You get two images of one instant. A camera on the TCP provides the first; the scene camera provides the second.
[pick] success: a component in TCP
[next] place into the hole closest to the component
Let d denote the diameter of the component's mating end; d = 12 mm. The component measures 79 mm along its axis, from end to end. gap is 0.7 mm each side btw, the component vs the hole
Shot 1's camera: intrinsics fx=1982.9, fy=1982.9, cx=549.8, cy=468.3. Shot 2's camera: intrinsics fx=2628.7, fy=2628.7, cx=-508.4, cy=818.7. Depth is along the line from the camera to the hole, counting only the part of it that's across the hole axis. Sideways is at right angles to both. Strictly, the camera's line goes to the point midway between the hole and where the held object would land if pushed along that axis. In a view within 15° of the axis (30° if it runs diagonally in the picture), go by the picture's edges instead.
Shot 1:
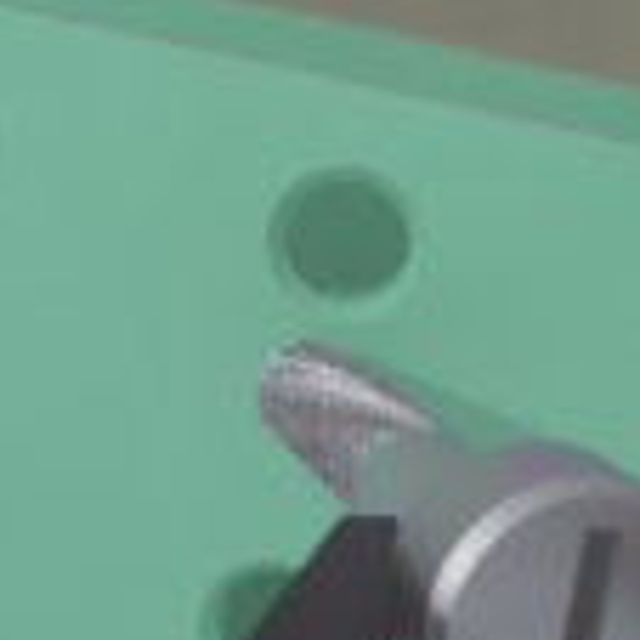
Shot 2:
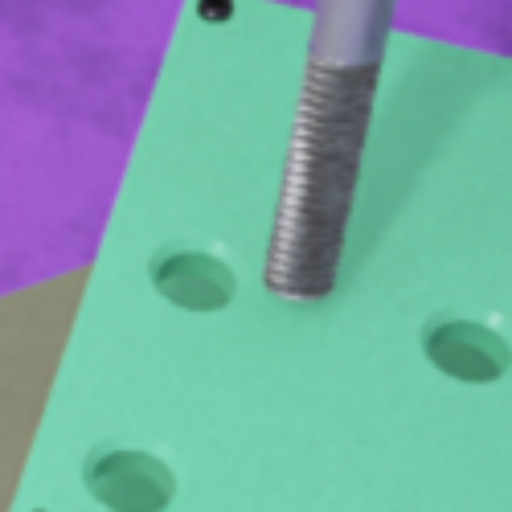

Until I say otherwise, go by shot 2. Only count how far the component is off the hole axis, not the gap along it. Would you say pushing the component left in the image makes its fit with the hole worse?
No
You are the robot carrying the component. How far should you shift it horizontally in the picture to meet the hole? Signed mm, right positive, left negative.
-15.7 mm
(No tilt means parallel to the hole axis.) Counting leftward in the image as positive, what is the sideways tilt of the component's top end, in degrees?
7°
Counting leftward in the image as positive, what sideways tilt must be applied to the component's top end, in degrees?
-7°
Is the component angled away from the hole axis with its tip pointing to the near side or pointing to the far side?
Near side
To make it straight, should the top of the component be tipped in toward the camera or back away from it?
It should be tipped 20 degrees in toward the camera.
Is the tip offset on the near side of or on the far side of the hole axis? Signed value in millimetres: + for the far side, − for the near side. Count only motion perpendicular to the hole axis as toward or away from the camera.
-0.5
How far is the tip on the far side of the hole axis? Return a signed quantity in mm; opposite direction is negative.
-0.5
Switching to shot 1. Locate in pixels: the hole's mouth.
(346, 245)
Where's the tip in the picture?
(309, 391)
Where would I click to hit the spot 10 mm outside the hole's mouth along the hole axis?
(337, 265)
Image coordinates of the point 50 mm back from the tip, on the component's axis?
(454, 520)
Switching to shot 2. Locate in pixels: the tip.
(296, 286)
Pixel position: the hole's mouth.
(199, 273)
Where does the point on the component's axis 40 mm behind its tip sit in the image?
(345, 51)
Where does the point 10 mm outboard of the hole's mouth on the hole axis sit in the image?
(212, 231)
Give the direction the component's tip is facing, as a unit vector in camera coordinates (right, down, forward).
[0.00, 0.79, 0.62]
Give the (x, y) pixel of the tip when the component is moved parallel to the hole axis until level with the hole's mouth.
(291, 301)
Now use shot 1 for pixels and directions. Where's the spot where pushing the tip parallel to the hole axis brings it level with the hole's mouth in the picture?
(313, 382)
